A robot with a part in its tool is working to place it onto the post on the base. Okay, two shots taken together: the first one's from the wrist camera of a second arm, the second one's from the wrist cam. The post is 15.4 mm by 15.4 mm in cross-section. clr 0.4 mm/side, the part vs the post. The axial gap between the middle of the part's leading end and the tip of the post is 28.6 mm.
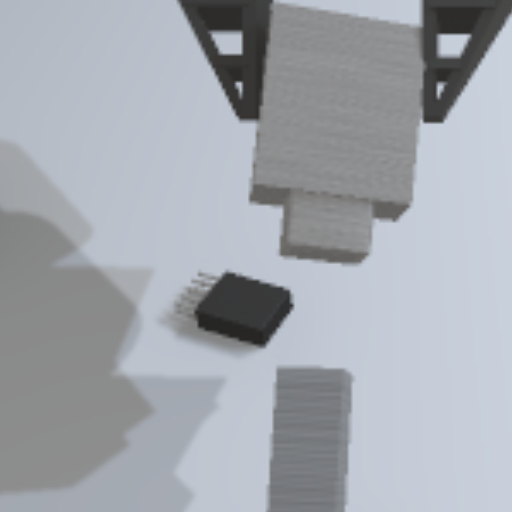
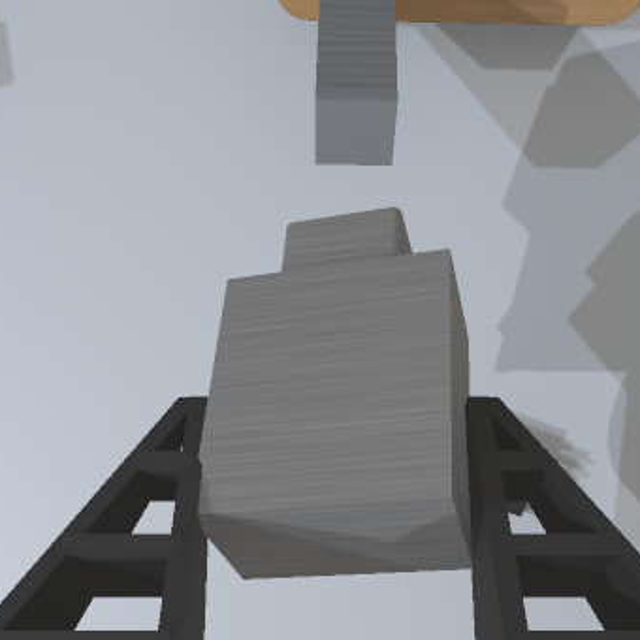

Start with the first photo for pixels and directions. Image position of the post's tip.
[315, 370]
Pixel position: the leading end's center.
[323, 255]
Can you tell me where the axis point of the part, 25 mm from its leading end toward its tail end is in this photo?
[333, 155]
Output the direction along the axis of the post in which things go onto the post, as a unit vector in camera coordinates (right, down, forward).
[-0.03, 0.98, -0.17]
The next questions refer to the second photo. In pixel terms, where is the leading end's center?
[355, 255]
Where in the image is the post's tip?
[355, 134]
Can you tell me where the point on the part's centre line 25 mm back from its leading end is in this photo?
[347, 366]
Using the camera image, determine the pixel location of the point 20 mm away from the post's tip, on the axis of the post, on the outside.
[354, 209]
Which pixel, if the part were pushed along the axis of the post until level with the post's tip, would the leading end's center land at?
[356, 145]
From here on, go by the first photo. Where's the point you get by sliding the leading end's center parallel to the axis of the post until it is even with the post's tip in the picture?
[316, 372]
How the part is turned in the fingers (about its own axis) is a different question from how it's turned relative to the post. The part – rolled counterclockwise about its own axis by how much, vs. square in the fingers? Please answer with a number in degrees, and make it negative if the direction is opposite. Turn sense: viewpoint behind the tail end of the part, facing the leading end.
15
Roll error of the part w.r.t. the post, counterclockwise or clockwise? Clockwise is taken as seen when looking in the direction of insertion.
Counterclockwise
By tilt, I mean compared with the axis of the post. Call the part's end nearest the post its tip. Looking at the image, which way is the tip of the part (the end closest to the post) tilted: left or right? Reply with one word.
left
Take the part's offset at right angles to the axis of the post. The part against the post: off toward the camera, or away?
away
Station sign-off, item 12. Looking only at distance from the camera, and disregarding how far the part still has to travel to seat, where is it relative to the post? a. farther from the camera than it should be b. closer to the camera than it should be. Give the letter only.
a
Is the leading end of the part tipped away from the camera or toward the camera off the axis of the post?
Away
